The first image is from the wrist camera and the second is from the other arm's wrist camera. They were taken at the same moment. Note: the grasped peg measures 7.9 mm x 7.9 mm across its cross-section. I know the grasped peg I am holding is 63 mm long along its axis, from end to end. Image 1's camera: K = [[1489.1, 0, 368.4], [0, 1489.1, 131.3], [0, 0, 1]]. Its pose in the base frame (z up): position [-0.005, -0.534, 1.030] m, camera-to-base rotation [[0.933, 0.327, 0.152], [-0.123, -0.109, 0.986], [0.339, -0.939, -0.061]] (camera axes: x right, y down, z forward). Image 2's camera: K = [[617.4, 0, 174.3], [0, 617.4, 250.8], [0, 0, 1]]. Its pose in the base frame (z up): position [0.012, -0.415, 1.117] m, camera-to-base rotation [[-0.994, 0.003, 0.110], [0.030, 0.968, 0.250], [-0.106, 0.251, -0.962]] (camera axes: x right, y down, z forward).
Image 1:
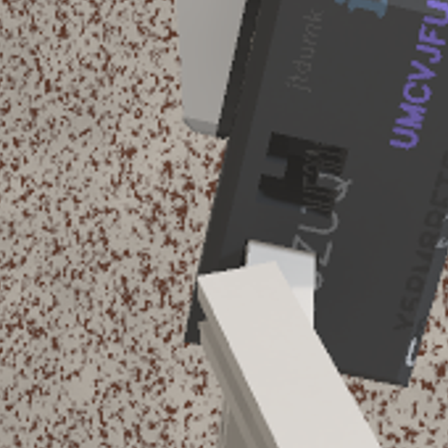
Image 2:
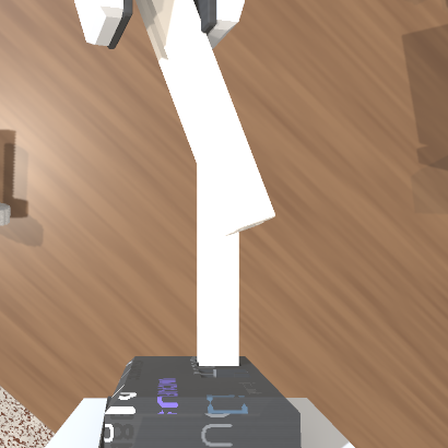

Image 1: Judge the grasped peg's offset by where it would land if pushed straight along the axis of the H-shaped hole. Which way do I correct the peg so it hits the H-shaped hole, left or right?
right
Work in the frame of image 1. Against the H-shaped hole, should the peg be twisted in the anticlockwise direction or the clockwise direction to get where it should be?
clockwise
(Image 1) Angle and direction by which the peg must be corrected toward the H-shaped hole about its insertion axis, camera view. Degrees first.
15° clockwise
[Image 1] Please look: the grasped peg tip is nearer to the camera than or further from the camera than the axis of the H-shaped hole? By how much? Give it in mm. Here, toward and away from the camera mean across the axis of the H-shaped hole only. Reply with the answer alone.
2.1 mm further
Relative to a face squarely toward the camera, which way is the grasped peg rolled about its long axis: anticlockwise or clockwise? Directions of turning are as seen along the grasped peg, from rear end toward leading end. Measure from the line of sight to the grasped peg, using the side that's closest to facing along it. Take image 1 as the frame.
clockwise
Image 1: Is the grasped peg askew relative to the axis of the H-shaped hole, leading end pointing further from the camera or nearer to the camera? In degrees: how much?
5° nearer
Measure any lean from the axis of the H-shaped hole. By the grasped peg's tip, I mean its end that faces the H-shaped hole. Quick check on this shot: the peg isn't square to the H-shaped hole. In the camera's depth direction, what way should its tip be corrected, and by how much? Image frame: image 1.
Away from the camera, 5°
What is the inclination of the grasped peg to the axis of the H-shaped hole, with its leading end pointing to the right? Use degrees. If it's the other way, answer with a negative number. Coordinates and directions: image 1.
-20
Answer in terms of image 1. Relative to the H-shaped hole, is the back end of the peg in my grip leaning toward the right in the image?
Yes
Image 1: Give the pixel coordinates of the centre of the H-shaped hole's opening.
(301, 175)
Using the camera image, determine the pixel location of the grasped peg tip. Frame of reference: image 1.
(237, 301)
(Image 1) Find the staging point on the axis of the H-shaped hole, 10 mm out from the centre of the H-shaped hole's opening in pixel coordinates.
(299, 212)
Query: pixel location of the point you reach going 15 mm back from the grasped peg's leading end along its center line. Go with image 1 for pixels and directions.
(283, 392)
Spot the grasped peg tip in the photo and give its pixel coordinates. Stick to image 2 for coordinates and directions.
(249, 226)
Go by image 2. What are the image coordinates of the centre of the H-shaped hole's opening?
(223, 373)
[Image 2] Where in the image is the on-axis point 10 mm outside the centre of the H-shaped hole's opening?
(223, 318)
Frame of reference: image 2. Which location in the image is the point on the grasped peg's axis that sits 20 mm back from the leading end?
(212, 129)
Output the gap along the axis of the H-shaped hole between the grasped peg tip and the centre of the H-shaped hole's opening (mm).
27.1
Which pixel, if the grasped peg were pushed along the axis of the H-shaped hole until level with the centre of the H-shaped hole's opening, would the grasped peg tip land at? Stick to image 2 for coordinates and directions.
(250, 370)
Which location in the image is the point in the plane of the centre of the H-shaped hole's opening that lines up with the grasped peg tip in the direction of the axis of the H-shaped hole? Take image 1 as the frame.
(251, 187)
